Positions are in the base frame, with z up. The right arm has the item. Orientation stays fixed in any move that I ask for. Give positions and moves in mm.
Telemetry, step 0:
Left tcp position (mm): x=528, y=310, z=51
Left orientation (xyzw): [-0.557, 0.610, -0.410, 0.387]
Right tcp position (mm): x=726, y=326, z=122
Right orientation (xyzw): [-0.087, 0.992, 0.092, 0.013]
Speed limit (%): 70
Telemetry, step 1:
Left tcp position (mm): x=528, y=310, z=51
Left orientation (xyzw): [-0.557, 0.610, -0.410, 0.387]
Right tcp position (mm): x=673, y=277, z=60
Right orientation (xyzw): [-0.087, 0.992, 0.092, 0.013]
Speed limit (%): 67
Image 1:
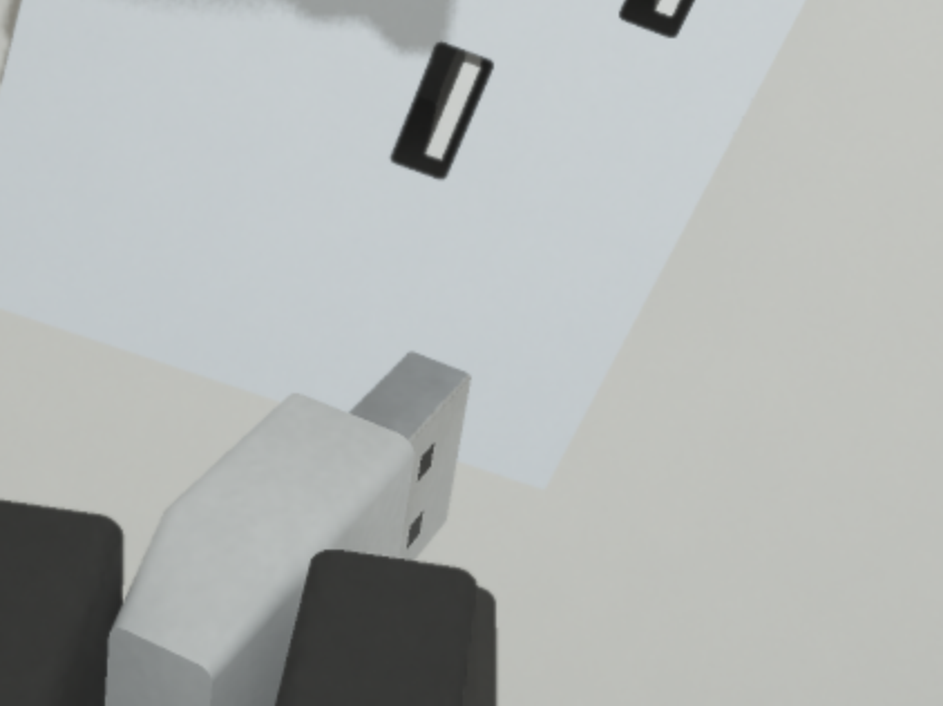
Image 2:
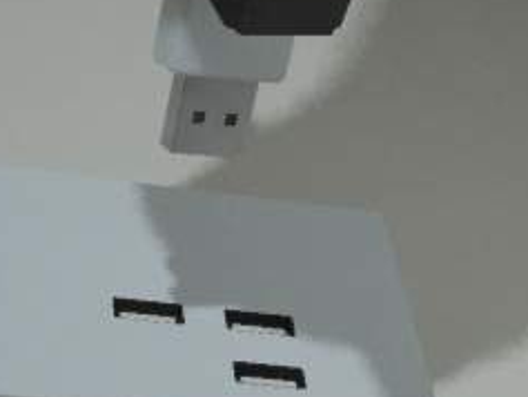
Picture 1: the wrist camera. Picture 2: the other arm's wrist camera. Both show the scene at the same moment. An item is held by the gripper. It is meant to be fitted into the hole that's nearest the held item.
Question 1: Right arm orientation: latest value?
[-0.087, 0.992, 0.092, 0.013]
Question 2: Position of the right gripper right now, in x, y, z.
x=673, y=277, z=60
